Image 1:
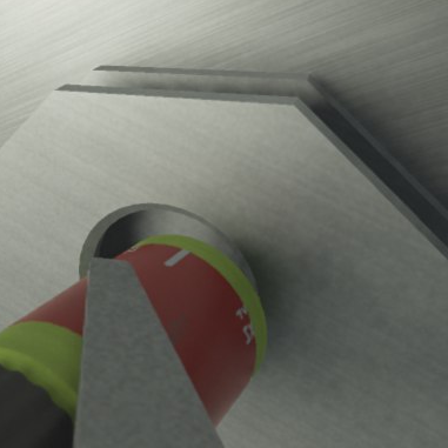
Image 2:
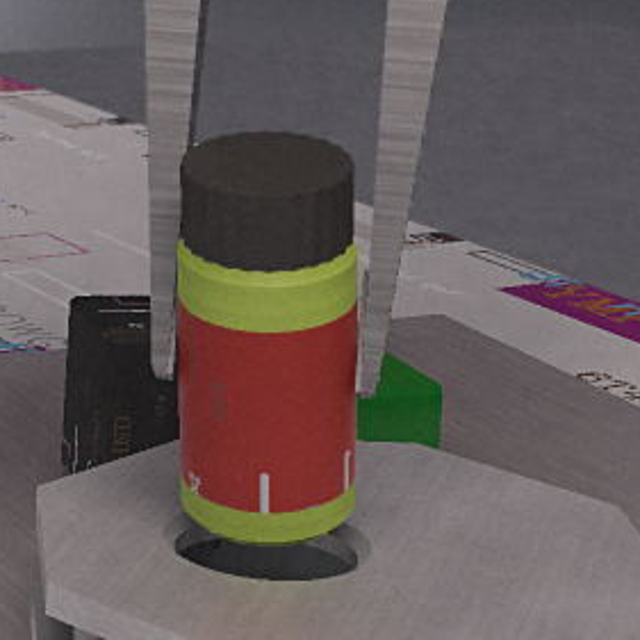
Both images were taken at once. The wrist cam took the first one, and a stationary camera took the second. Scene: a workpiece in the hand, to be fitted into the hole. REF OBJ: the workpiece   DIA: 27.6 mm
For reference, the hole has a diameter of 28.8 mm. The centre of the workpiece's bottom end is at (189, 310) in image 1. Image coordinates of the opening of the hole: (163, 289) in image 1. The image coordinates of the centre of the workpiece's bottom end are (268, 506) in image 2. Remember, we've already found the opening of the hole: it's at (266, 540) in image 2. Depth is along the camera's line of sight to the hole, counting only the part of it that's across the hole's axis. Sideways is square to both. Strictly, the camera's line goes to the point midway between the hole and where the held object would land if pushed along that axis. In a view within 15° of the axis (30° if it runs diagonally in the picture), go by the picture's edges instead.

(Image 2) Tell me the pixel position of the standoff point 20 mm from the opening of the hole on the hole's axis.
(274, 416)

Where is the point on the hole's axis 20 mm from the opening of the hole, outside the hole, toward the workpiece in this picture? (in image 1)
(124, 355)

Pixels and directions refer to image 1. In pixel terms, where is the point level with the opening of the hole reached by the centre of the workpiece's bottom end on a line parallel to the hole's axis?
(195, 299)

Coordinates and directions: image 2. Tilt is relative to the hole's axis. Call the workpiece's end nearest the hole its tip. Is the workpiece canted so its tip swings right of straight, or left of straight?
Right

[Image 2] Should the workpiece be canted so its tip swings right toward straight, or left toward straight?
Left

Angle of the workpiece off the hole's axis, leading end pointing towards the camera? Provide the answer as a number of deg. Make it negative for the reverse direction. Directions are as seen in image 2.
-11

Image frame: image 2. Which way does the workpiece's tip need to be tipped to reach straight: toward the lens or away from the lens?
Toward the lens, by 11°.

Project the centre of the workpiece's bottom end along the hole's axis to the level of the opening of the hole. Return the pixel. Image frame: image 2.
(266, 527)

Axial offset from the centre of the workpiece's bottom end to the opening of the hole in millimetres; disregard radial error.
3.4 mm

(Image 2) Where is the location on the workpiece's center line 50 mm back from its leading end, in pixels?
(267, 216)

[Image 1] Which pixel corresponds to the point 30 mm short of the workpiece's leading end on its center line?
(93, 398)

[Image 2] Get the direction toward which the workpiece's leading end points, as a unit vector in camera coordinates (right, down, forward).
[0.03, 0.95, 0.30]

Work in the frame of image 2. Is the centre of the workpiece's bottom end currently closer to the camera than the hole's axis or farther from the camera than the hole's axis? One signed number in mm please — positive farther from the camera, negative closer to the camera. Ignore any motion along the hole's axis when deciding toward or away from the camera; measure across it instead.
5.7

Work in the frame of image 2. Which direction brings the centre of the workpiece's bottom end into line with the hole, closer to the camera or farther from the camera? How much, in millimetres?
closer, 5.7 mm

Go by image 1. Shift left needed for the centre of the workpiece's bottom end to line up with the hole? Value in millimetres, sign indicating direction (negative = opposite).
5.4

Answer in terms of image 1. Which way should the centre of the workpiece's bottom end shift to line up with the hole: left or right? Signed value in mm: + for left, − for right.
5.4

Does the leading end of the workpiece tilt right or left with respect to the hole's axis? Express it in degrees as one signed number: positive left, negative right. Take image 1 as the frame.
-11

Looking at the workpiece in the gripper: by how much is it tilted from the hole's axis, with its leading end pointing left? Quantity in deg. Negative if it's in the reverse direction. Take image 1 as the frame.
-11
